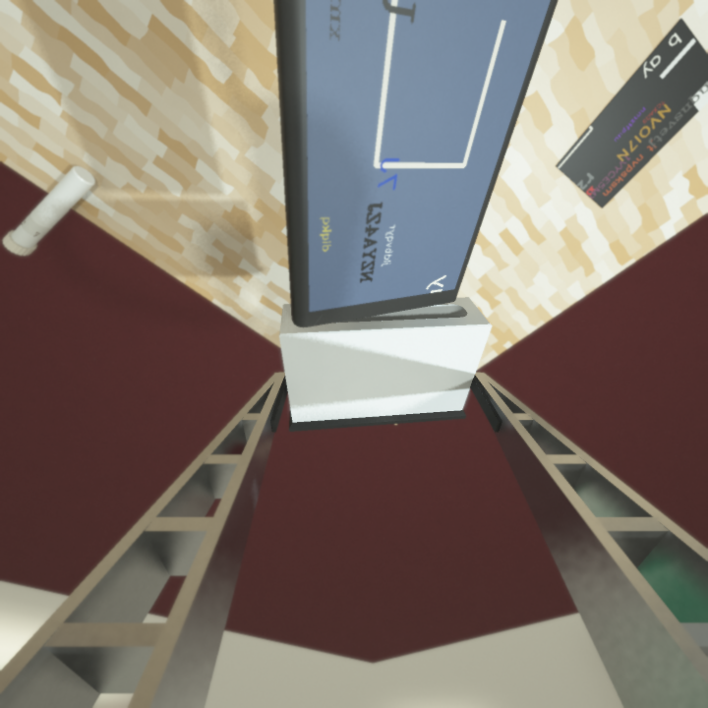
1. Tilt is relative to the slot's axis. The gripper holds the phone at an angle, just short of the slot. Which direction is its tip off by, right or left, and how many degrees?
Left, 3.8 degrees
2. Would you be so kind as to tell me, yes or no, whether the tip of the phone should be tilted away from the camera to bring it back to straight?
No
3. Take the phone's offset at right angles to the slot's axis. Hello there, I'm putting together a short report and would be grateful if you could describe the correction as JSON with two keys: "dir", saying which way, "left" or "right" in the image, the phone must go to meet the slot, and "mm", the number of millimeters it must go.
{"dir": "right", "mm": 1.3}
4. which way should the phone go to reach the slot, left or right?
right
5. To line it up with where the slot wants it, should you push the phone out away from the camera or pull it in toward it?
Push out
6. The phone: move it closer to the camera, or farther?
Farther
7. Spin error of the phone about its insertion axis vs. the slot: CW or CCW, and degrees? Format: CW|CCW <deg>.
CCW 16.4
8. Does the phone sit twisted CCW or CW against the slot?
It sits twisted 16.4° CCW.
